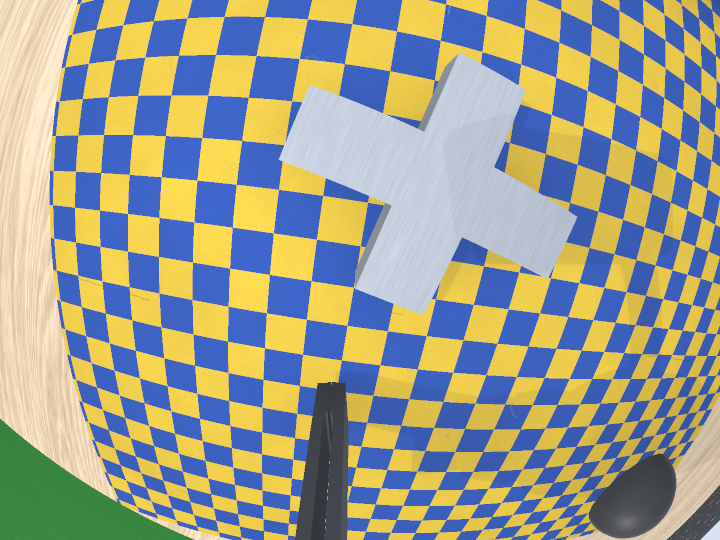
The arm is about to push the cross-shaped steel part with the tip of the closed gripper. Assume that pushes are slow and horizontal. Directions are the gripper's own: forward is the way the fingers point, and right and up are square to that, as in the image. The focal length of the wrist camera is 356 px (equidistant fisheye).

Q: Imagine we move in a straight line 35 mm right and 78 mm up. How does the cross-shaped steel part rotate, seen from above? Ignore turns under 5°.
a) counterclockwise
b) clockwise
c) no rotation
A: c

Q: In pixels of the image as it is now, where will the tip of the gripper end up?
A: [443, 166]

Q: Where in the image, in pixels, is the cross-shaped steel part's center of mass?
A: [437, 183]
